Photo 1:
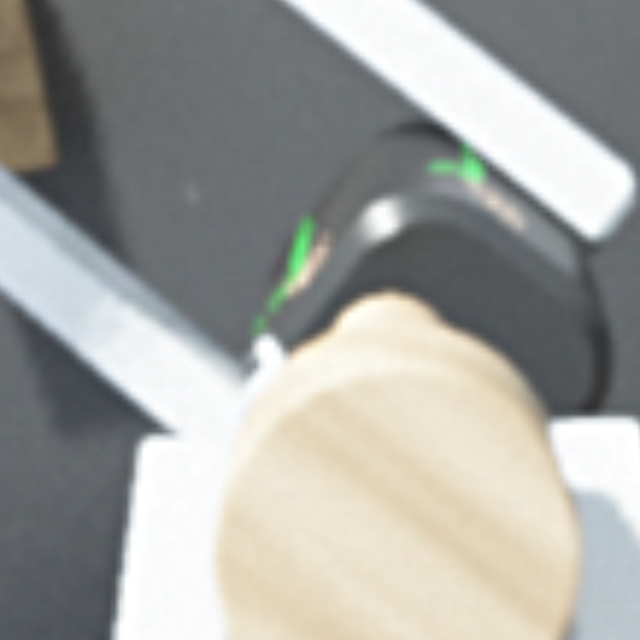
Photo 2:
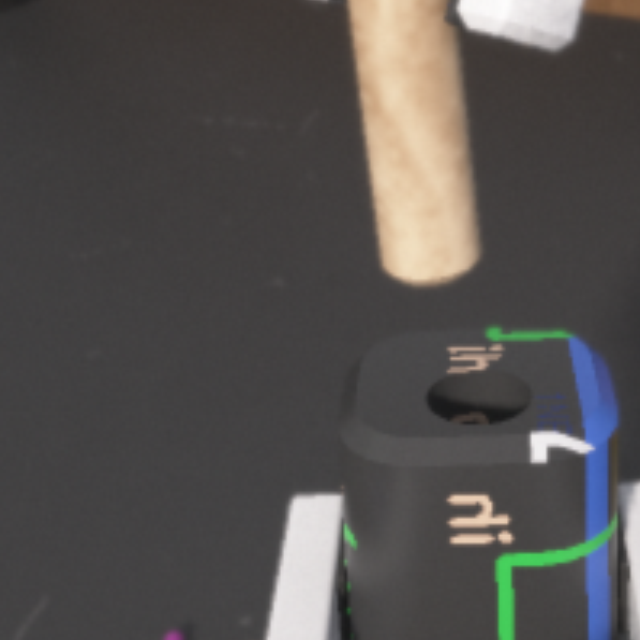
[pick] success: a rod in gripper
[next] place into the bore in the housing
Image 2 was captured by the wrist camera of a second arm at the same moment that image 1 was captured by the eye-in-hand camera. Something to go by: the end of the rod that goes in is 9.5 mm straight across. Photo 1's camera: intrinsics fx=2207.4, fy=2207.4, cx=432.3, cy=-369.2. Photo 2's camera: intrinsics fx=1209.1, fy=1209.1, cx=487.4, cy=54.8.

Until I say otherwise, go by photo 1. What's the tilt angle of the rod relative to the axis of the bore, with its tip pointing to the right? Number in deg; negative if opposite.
-1
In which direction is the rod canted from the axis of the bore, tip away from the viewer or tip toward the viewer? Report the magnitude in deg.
4° away
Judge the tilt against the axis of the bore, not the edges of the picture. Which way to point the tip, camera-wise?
Toward the camera.
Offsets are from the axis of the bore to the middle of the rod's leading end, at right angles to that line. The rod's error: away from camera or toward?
Toward the camera.
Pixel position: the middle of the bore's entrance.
(390, 365)
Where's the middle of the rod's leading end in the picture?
(390, 360)
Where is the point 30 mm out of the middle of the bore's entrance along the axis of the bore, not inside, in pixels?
(384, 495)
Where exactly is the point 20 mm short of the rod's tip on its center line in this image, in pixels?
(392, 427)
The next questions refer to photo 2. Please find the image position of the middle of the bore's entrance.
(479, 396)
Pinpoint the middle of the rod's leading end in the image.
(433, 268)
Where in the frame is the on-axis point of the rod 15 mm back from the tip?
(415, 121)
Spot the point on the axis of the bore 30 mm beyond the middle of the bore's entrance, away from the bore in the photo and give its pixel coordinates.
(469, 114)
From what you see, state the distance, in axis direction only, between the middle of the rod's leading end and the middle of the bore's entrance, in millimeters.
16
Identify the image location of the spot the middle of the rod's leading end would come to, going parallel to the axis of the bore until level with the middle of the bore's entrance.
(439, 412)
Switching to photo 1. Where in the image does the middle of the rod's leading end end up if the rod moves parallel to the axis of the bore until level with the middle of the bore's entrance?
(393, 304)
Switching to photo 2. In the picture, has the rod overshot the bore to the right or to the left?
It has overshot to the left.
